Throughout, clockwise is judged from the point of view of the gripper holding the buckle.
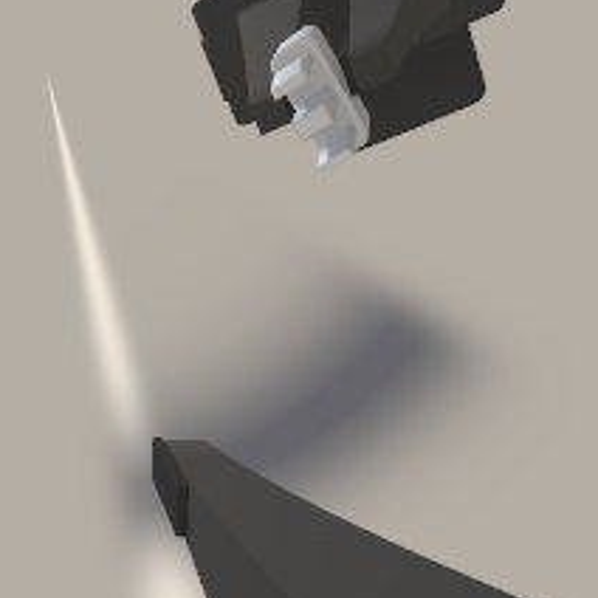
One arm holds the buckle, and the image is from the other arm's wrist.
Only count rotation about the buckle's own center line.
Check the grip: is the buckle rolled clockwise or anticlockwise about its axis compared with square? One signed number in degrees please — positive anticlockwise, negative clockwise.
-10
